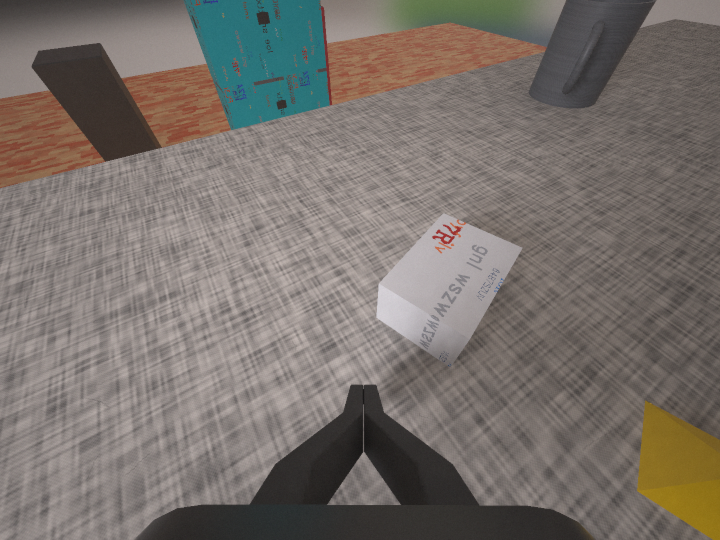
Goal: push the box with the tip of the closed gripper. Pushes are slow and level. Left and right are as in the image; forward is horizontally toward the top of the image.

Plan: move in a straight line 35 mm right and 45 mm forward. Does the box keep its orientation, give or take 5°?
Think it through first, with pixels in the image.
The push goes from (363, 402) to (423, 317).
In the image, it goes mostly up.
The center of mass is at (446, 284). Projected to the push's height, it's at (444, 288).
The push's line passes through the center of mass.
Pushing up, through the center of mass, slides it with almost no turn.
Answer: Yes.

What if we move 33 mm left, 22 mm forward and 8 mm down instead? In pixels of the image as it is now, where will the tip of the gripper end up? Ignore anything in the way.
(303, 363)

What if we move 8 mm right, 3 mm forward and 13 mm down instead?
(379, 402)
